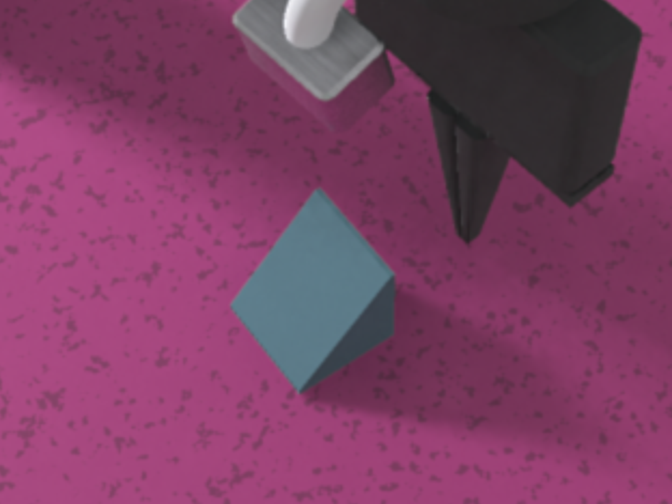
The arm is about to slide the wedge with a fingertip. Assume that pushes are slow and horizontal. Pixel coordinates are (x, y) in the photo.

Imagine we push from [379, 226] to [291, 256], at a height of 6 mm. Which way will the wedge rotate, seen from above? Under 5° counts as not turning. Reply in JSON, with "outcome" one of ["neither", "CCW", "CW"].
{"outcome": "CCW"}

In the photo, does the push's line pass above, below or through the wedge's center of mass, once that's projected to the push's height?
Above it

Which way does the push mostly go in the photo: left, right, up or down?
left
